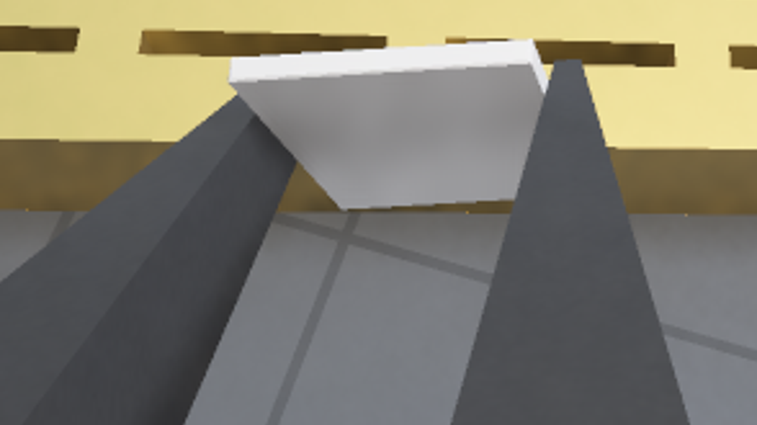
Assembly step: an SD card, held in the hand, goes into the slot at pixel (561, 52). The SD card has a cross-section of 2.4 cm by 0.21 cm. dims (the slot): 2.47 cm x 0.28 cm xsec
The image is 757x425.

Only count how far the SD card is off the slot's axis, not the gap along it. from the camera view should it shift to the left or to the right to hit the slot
to the right

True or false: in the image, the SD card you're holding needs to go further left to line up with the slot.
False

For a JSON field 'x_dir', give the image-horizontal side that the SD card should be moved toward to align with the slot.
right

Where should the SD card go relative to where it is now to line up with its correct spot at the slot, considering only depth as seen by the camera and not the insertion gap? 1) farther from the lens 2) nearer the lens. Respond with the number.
1

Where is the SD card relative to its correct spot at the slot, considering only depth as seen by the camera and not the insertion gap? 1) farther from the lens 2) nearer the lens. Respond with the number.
2

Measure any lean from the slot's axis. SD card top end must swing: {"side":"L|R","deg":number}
{"side":"R","deg":12}
